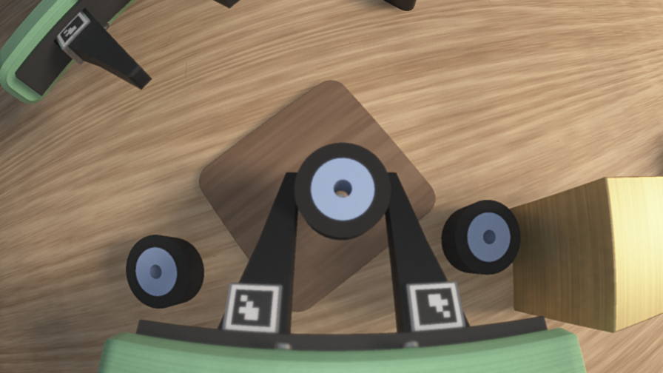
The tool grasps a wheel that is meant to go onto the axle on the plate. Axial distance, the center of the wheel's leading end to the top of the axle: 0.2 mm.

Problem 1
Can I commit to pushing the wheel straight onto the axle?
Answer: Yes. It's lined up and straight, so guide it straight on.

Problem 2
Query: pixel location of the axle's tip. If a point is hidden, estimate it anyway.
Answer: x=341, y=198

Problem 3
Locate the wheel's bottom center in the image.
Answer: x=341, y=198

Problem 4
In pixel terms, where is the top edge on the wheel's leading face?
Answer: x=340, y=158

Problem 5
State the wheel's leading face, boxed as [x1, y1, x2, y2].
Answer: [299, 158, 382, 240]

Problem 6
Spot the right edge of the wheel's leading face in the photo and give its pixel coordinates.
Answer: x=382, y=198

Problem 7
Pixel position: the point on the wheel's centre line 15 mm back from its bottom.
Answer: x=342, y=191

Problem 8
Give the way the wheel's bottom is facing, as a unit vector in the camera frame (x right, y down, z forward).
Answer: [0.00, 0.20, 0.98]

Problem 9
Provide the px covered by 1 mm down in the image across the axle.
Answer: 2.4

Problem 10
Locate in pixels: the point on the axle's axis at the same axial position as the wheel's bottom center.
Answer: x=341, y=198

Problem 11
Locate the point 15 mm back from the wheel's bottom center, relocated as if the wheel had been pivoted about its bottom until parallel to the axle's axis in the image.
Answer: x=342, y=191

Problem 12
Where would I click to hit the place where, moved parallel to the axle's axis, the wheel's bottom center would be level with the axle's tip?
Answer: x=341, y=198
